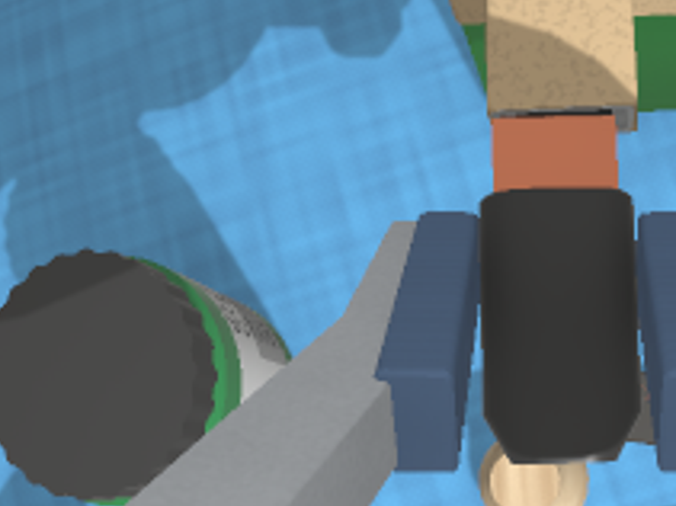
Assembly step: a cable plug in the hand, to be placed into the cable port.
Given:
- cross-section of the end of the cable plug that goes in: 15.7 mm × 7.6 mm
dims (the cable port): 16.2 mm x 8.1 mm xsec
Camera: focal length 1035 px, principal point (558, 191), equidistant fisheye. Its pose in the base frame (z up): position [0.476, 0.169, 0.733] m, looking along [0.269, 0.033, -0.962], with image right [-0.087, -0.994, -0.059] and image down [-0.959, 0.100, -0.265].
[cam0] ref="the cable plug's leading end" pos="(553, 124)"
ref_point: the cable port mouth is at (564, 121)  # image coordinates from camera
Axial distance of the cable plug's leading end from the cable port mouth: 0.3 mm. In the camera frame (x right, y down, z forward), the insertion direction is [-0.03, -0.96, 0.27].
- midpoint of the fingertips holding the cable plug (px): (558, 255)
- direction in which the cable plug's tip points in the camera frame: [-0.03, -0.97, 0.22]
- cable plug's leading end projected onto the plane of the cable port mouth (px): (553, 121)
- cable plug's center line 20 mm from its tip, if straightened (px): (557, 274)
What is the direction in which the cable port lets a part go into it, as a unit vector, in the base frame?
[1.00, -0.06, 0.00]
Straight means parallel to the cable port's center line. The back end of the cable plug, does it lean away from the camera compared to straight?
Yes
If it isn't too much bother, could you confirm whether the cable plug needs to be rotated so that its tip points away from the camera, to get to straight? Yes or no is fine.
Yes
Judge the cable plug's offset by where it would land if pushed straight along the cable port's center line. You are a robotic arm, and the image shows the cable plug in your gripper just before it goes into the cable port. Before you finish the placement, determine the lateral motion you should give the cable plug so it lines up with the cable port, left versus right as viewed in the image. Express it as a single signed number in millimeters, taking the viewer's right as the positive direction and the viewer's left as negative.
+1.4 mm
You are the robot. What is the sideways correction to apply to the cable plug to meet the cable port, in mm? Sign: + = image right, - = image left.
+1.4 mm
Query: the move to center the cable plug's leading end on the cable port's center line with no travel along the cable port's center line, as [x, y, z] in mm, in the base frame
[-0.1, -1.3, -0.1]
